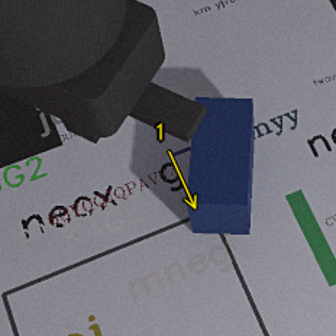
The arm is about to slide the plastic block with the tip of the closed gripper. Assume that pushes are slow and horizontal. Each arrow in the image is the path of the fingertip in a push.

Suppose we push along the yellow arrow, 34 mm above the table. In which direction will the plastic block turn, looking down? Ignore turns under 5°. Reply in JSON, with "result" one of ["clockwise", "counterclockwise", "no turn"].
{"result": "counterclockwise"}
